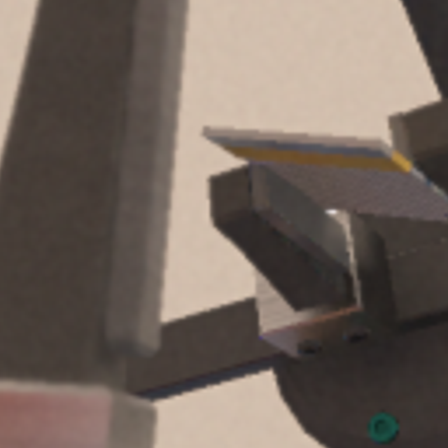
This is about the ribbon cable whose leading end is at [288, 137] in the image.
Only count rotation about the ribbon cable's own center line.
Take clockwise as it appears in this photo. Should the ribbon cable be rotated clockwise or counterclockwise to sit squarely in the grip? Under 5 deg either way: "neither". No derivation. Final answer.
counterclockwise

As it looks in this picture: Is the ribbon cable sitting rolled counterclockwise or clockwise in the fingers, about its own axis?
clockwise

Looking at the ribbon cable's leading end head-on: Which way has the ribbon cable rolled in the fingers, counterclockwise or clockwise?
clockwise

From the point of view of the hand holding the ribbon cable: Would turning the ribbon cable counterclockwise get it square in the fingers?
no
